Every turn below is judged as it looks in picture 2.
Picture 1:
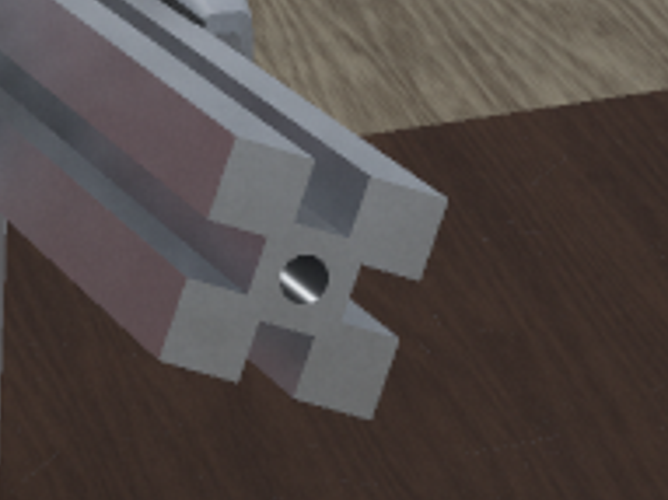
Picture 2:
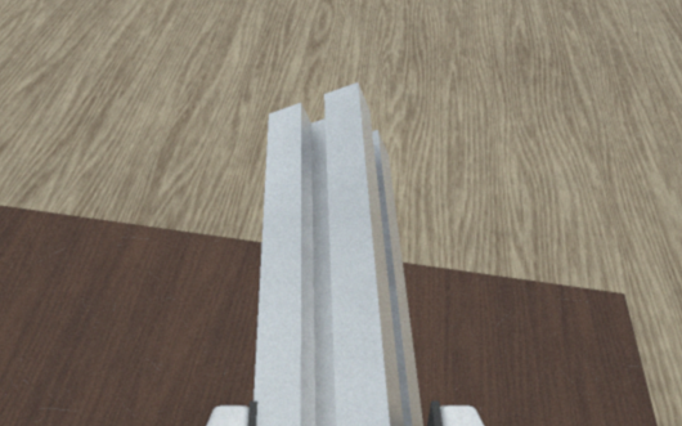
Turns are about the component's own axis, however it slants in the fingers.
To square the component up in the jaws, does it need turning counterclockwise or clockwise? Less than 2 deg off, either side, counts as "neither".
Clockwise
